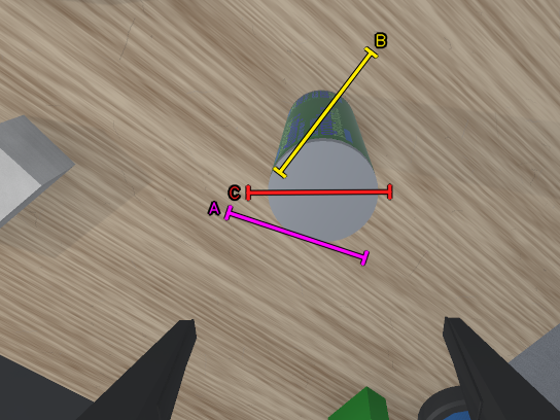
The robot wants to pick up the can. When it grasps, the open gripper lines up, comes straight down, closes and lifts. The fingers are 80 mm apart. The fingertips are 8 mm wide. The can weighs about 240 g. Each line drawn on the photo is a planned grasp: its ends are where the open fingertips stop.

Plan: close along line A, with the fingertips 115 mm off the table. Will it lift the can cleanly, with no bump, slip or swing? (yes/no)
no
